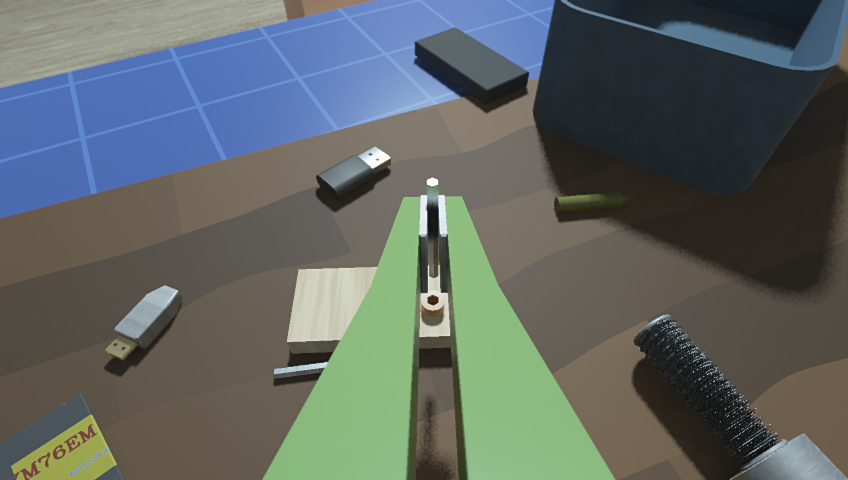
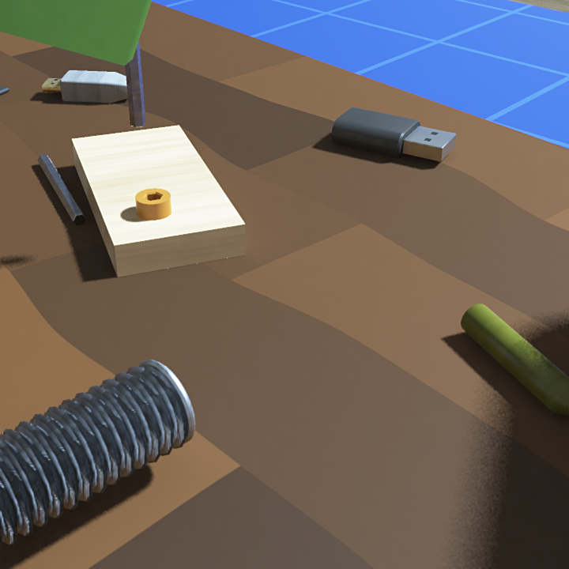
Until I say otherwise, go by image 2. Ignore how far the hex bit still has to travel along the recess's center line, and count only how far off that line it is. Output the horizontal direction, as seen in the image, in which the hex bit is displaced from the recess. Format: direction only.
left
